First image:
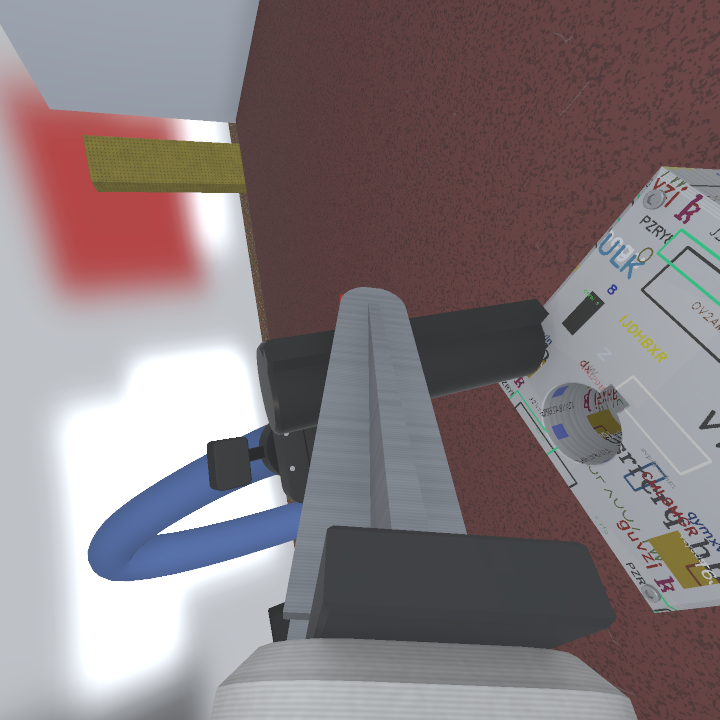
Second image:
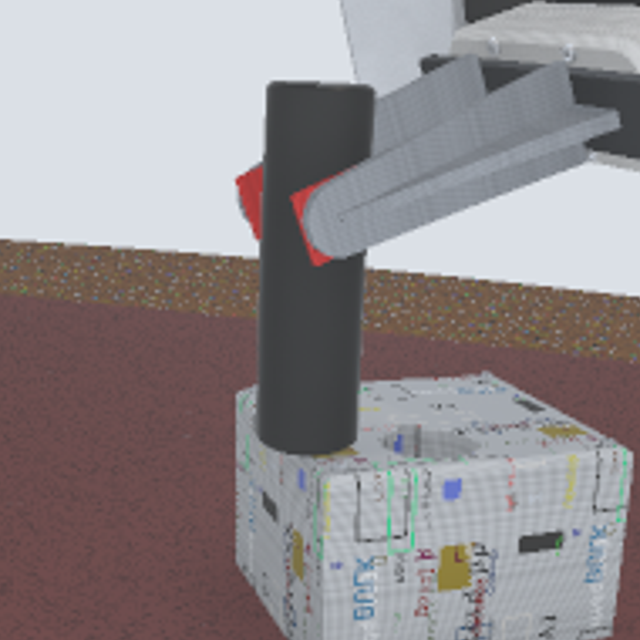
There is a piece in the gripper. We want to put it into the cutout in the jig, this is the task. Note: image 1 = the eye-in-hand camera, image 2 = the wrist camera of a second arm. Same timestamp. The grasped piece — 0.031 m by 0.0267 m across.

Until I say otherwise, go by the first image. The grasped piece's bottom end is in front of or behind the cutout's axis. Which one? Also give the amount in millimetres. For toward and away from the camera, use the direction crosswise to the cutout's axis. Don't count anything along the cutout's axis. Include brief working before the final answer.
The first image: tip at [517, 340], cutout at [577, 423]
The second image: tip at [306, 438], cutout at [429, 442]
Let g be the gap along the axis, d the offset away from the first image's camera, and s the offset downward in the first image
s ≈ -32.5 mm
In the first image it looks 5.2 mm out along the axis: 0.65 g + 0.75 d + 0.13 s = 5.2
In the second image it looks -1.0 mm out along the axis: 0.95 g - 0.31 d + 0.01 s = -1.0
Solving: g = 2.6 mm, d = 10.3 mm
So: 10.3 mm behind

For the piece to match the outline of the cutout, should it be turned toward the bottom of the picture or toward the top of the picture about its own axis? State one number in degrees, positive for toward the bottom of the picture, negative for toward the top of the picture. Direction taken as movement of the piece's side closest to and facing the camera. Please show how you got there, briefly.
Across its tip, its midline runs from [499, 316] to [537, 366]
Matched to the cutout, that would run from [499, 316] to [537, 366]
So it's rolled about 0°
So: 0

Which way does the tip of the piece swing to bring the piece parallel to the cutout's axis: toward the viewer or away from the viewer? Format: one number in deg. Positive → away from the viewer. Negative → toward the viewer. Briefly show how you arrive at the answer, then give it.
Tip at [517, 340]
50 mm back along its center line: [395, 364]
If it were straight, that would be at [398, 361]
The difference has a component of 3.9 px away from the viewer
At about 1.6 px/mm, that's 3.9 / 1.6 = 2.4 mm
Its back end leans asin(2.4 / 50) = 3° that way, so its tip points toward the viewer
So: 3

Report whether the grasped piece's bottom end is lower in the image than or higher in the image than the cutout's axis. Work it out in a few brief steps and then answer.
Tip at [517, 340], cutout at [577, 423]
Gap along the axis ≈ 2.6 mm
Pushed straight in, it lands at [522, 339]
Its miss has a component of 95.4 px toward the top of the picture
Scale that way ≈ 2.94 px/mm
Offset = 95.4 / 2.94 = 32.4 mm
So: higher

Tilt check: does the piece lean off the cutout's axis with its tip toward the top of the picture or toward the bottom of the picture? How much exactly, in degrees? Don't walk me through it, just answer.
0°

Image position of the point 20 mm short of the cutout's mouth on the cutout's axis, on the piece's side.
[532, 438]

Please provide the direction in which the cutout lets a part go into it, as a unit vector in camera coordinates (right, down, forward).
[0.91, -0.16, 0.38]

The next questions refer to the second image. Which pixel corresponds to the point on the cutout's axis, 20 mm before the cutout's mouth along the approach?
[433, 370]

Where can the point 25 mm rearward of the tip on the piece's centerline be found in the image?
[309, 347]

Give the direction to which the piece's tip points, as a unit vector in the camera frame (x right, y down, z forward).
[-0.08, 0.94, 0.34]

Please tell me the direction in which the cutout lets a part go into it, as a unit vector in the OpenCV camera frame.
[-0.08, 0.95, 0.30]

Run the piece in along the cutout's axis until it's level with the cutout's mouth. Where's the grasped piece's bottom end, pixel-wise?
[306, 448]
